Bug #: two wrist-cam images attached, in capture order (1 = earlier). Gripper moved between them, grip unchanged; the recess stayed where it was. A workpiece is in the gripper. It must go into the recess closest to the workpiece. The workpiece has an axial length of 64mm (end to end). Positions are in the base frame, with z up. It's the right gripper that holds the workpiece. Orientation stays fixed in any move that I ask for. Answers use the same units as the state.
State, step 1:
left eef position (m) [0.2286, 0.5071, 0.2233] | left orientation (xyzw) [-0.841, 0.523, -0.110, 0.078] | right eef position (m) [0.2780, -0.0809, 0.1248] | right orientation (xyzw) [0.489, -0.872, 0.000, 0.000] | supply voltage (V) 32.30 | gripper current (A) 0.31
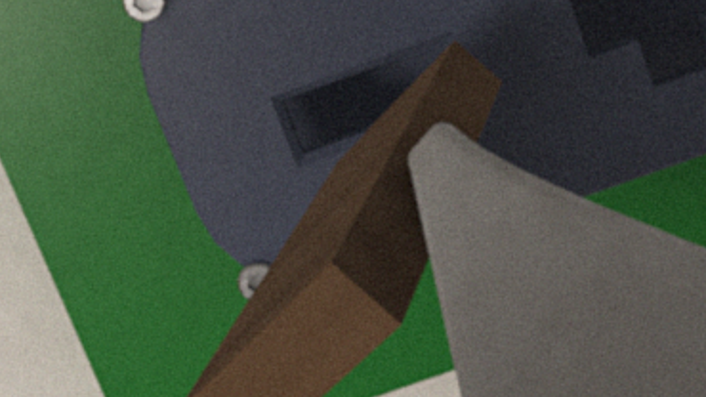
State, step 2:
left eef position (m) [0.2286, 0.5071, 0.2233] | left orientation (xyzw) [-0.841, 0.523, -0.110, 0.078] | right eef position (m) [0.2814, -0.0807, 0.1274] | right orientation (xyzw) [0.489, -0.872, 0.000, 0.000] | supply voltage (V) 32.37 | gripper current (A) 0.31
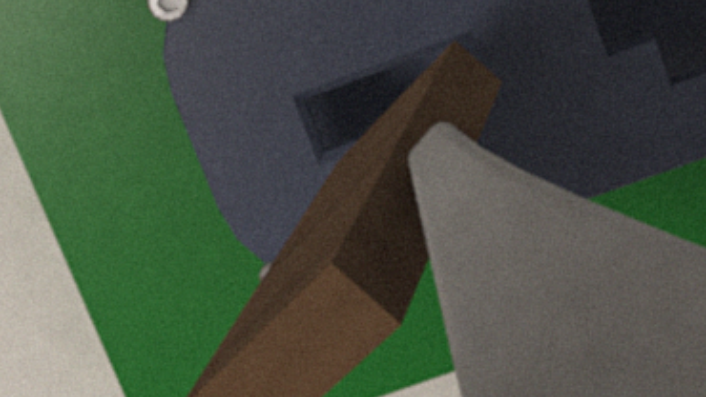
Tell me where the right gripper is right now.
[0.2814, -0.0807, 0.1274]

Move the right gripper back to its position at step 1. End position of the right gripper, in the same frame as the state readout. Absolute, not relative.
[0.2780, -0.0809, 0.1248]
